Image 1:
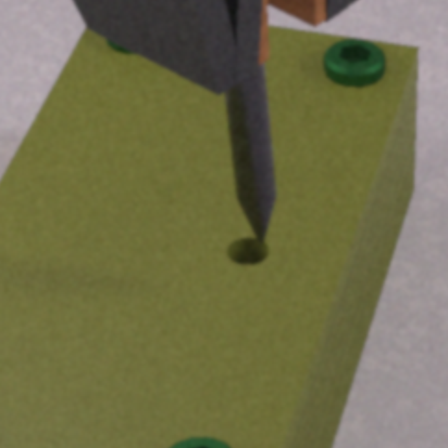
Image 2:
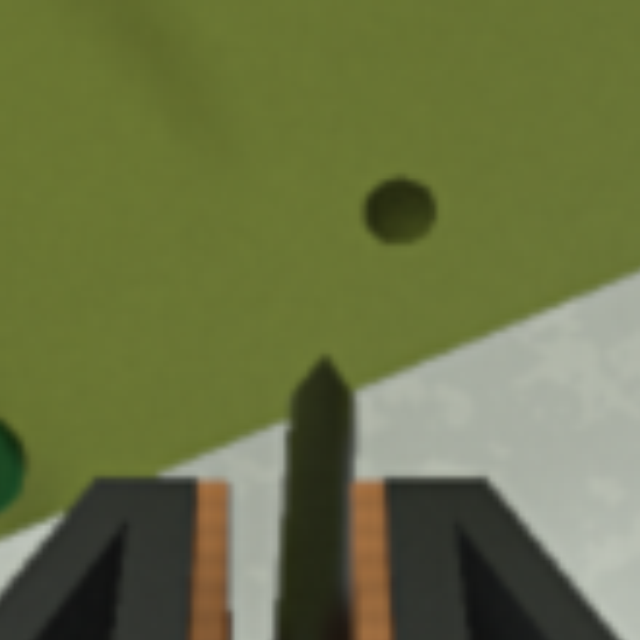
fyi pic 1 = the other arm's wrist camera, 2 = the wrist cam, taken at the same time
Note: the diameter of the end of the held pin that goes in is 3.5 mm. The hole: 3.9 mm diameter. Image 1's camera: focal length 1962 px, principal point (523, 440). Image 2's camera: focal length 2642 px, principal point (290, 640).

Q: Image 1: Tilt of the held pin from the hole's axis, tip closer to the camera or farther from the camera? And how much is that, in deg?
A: 0°

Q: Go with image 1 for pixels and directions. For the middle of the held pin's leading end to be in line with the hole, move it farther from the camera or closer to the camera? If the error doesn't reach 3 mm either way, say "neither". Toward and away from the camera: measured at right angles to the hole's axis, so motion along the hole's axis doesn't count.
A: Farther

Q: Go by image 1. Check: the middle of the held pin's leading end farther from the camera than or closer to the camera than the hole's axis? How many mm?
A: 6 mm closer

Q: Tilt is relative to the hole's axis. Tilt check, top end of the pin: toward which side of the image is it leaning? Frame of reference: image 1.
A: Left

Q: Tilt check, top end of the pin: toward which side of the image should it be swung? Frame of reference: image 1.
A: Right
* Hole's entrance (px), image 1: (248, 251)
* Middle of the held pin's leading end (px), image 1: (261, 242)
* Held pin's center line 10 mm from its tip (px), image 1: (251, 148)
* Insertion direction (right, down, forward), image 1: [-0.06, 0.70, 0.71]
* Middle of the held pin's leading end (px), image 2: (325, 359)
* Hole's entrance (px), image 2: (399, 212)
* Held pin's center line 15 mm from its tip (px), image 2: (318, 508)
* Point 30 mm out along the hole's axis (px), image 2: (423, 527)
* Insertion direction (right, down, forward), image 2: [0.00, -0.59, 0.81]
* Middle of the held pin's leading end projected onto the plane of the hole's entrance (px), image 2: (323, 299)
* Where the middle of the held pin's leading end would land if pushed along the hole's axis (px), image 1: (263, 298)
